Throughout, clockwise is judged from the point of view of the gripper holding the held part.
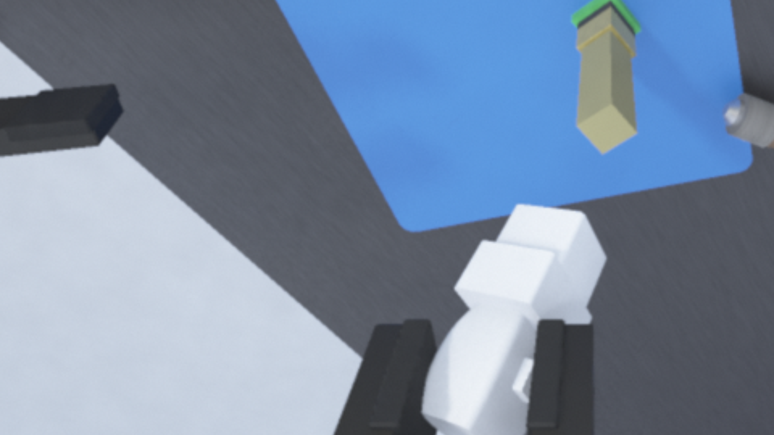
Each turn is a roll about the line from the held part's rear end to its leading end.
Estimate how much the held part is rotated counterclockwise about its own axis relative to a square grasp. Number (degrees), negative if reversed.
18
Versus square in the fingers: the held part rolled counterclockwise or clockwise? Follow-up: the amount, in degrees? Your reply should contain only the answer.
Counterclockwise, 18°
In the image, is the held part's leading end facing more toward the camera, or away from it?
Away
